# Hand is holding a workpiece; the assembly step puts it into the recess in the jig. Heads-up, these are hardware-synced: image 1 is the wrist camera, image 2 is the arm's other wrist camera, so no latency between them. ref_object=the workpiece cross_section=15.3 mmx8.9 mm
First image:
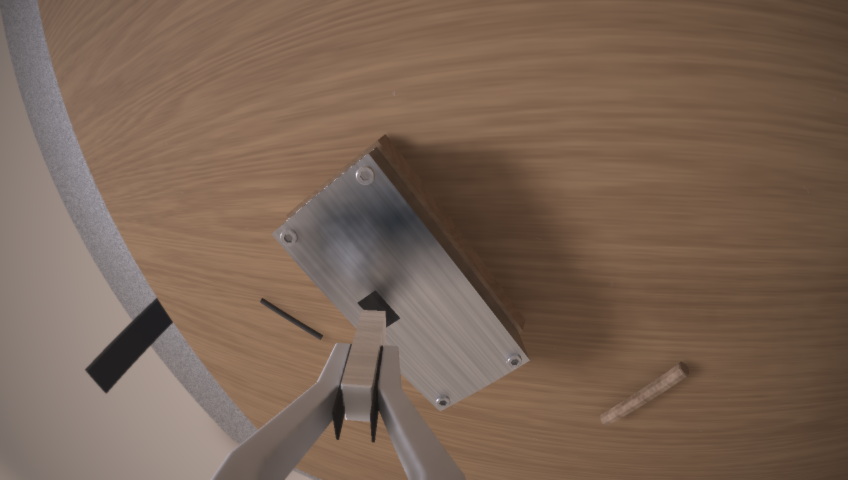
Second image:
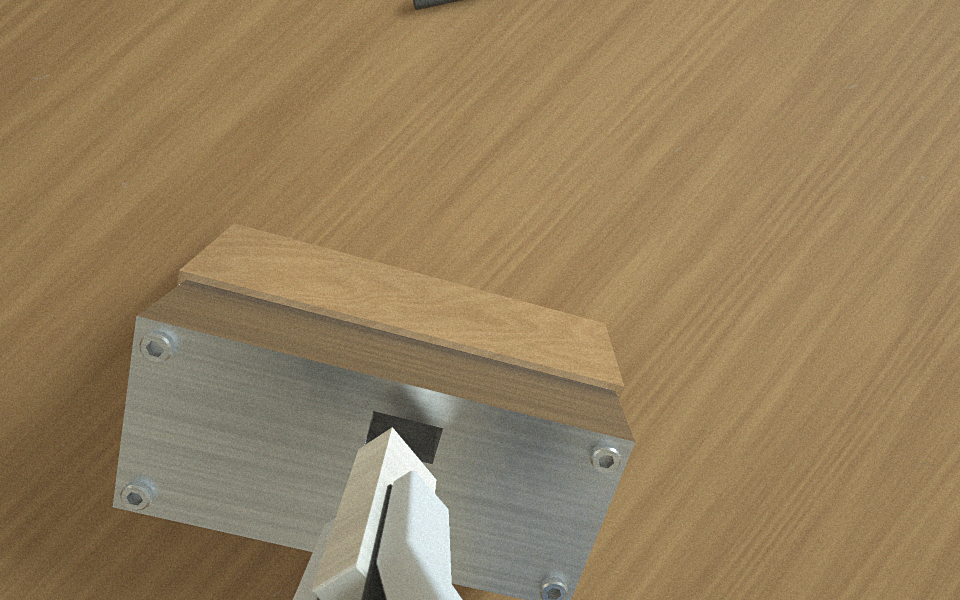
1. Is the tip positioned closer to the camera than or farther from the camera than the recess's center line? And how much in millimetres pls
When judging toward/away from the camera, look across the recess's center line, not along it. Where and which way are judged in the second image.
0.8 mm closer
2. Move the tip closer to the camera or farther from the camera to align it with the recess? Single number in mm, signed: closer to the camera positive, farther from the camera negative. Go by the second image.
-0.8
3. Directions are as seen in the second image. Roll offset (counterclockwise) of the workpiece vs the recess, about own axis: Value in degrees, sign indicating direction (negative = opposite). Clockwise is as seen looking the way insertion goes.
-39
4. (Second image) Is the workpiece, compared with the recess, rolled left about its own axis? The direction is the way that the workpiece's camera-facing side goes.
no
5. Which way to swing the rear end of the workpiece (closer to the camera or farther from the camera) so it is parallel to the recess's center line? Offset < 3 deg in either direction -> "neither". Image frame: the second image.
neither
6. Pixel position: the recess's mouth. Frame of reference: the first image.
(378, 310)
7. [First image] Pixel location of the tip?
(374, 327)
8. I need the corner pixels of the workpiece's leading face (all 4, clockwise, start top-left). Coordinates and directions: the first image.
(363, 310), (384, 311), (385, 342), (364, 341)
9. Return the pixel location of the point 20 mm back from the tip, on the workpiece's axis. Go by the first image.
(367, 359)
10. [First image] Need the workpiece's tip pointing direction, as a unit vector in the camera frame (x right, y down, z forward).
[0.01, -0.35, 0.94]
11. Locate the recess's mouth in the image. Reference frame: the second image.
(403, 438)
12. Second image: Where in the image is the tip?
(398, 463)
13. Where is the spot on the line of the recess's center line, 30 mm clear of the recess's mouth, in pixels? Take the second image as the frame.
(385, 521)
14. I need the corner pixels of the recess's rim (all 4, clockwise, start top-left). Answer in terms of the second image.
(373, 410), (443, 428), (432, 464), (363, 447)
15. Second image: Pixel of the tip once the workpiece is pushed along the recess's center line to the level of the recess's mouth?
(404, 434)
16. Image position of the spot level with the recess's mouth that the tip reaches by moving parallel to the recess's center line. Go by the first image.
(377, 311)
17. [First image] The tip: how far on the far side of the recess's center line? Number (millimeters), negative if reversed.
0.6
